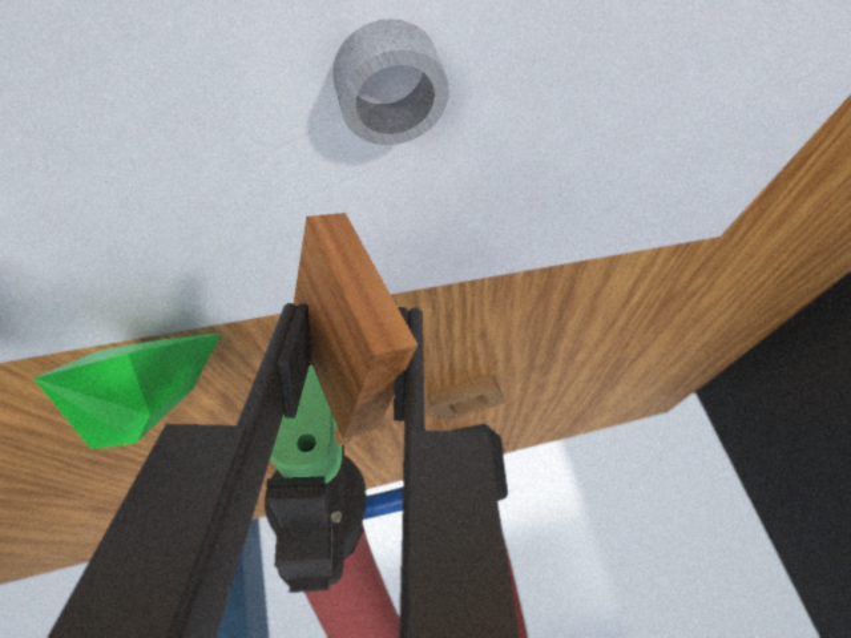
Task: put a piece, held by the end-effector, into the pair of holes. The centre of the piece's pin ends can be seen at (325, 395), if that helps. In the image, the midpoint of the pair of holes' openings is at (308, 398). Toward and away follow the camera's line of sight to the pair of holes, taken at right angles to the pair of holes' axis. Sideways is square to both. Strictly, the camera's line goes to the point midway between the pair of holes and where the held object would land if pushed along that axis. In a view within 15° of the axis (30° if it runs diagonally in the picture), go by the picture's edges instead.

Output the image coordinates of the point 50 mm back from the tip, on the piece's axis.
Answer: (358, 277)
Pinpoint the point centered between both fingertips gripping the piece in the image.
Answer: (354, 331)
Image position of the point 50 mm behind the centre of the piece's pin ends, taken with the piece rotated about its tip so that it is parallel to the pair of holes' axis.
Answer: (288, 292)
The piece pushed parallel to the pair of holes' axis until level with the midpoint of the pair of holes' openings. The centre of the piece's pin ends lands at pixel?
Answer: (328, 404)
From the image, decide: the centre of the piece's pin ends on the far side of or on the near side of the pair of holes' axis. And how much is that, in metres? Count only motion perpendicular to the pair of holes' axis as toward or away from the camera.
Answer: Near side, 0.0042 m
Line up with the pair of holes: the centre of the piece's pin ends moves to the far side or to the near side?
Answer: Far side
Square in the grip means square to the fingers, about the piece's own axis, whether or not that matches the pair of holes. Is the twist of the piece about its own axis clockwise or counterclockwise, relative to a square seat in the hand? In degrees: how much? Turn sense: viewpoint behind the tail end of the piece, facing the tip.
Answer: Counterclockwise, 27°
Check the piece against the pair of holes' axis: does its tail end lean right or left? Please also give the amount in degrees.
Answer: Right, 17°
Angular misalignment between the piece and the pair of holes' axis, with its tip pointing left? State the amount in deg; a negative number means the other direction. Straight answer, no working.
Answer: 17
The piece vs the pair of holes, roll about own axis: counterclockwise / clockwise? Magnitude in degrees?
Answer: Counterclockwise, 22°
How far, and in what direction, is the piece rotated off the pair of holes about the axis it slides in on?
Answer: 22 degrees counterclockwise
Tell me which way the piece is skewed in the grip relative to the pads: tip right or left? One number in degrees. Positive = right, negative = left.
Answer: -13
